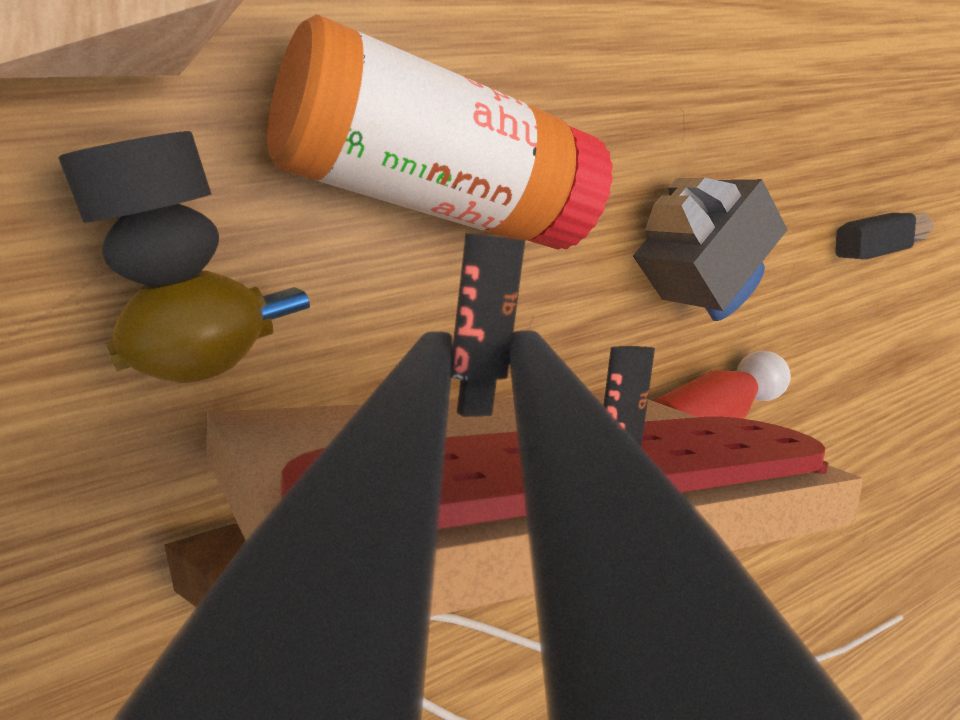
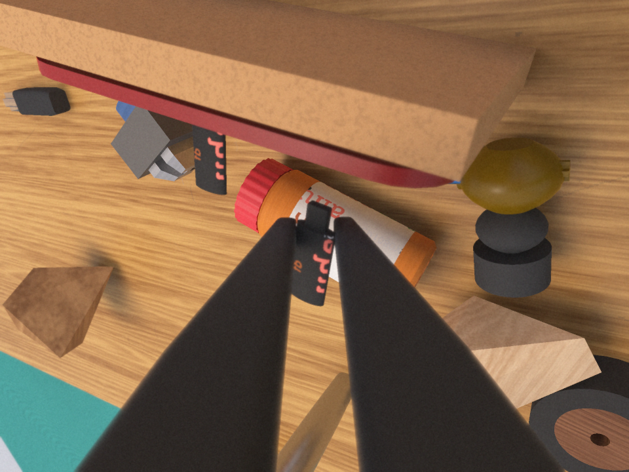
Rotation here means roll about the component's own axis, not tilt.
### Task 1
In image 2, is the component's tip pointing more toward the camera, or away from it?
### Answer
toward
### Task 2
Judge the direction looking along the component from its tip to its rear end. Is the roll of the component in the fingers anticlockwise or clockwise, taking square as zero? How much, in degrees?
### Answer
clockwise, 30 degrees
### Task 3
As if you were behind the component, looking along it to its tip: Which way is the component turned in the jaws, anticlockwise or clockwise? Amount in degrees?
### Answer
anticlockwise, 30 degrees
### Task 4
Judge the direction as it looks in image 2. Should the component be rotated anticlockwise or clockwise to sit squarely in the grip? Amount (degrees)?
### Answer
anticlockwise, 30 degrees
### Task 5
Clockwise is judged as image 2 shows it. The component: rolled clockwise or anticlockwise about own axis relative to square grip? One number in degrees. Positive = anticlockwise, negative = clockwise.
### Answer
-30
